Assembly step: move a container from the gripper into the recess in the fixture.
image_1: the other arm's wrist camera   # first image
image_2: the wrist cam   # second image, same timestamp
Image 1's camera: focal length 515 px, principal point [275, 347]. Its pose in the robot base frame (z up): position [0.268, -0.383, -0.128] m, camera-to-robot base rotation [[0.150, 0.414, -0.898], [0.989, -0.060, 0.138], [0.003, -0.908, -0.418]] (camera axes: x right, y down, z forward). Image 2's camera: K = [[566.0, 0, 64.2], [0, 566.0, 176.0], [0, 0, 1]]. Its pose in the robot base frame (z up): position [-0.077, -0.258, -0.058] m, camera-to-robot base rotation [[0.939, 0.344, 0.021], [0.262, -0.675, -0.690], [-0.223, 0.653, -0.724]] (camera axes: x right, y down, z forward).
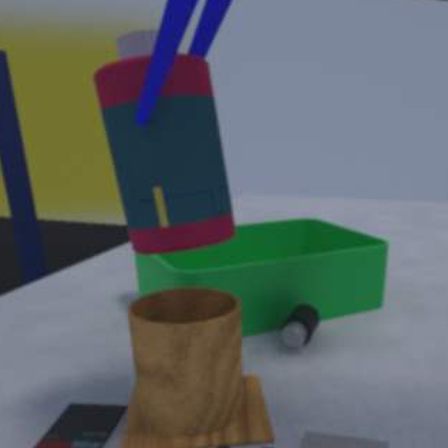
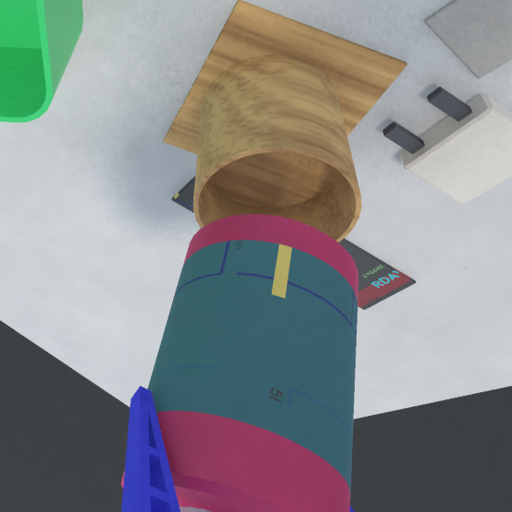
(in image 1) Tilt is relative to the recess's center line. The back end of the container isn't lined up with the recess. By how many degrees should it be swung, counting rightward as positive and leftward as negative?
+7°
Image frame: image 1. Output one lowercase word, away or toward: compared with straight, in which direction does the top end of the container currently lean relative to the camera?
away
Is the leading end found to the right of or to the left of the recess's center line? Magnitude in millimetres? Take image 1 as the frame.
2.8 mm right
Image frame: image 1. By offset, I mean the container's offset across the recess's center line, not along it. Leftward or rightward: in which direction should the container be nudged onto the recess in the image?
Leftward
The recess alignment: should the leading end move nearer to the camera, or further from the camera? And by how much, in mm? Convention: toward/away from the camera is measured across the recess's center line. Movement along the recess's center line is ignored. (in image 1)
4.6 mm nearer
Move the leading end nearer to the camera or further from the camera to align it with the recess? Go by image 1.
nearer
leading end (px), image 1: [185, 244]
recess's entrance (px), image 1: [184, 304]
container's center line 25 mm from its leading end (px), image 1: [176, 194]
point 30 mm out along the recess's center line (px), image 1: [180, 248]
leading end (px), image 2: [268, 264]
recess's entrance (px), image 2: [273, 209]
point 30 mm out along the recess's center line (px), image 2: [277, 271]
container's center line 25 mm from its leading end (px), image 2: [258, 328]
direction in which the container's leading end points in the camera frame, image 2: [0.36, -0.69, 0.63]
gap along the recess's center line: 31.0 mm
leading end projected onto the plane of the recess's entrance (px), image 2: [265, 200]
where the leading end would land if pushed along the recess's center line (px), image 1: [189, 301]
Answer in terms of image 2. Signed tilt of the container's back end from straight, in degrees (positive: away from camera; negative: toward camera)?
+3°
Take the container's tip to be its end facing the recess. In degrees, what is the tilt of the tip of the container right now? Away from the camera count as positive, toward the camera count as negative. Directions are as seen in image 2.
-3°
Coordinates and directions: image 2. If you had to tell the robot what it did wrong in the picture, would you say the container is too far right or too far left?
I'd say it's too far left.
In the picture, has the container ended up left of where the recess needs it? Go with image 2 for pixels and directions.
Yes
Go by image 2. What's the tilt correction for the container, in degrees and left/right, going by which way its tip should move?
9° left
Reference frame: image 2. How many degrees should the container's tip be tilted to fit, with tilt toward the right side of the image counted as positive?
-9°
